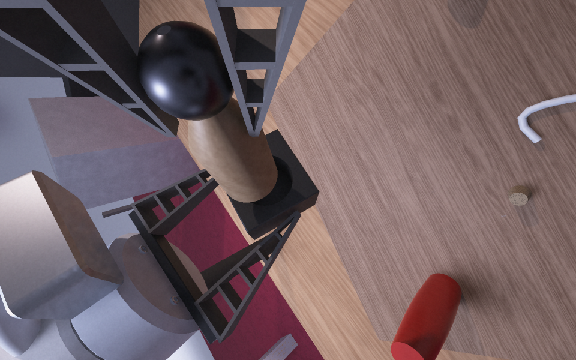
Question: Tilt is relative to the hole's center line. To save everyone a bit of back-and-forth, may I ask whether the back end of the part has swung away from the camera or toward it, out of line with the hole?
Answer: Away
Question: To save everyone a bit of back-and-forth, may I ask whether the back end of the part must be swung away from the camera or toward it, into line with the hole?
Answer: Toward
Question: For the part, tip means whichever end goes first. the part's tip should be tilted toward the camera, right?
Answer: no
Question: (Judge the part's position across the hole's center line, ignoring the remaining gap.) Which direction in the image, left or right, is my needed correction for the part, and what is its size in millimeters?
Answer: Right, 7 mm
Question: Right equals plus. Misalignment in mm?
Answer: -7 mm
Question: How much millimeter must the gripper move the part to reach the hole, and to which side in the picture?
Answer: 7 mm to the right
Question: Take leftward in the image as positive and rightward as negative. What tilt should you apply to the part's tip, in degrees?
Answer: 5°
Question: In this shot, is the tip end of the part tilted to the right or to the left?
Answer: It's tilted to the right.
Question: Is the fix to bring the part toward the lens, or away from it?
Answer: Away from the lens, 2 mm.
